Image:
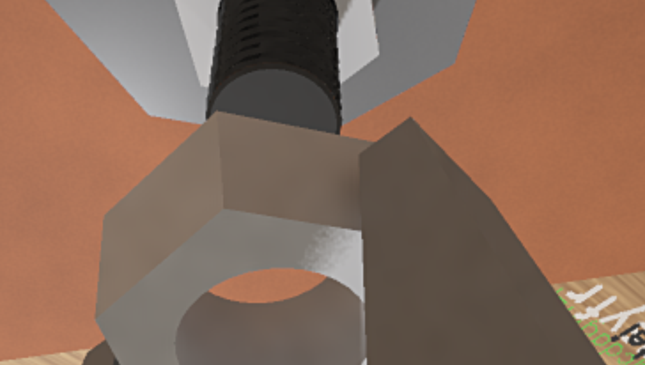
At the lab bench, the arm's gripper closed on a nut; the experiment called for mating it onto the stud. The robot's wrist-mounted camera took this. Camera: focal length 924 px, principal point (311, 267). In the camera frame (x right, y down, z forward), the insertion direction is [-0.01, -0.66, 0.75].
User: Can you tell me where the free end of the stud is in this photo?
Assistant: (273, 125)
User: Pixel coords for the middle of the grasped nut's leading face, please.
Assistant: (262, 239)
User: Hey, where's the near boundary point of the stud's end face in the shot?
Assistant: (276, 69)
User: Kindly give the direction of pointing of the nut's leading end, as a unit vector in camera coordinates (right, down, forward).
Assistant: [-0.12, -0.66, 0.75]
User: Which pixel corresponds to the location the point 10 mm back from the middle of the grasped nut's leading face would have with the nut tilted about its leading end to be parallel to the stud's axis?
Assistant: (259, 297)
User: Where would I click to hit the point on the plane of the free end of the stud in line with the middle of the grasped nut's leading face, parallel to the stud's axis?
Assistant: (269, 110)
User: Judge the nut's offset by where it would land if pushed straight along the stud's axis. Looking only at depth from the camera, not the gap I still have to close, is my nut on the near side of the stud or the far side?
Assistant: It's on the near side.
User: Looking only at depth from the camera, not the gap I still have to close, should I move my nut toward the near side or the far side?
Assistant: Toward the far side.
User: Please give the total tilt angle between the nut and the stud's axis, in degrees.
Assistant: 6
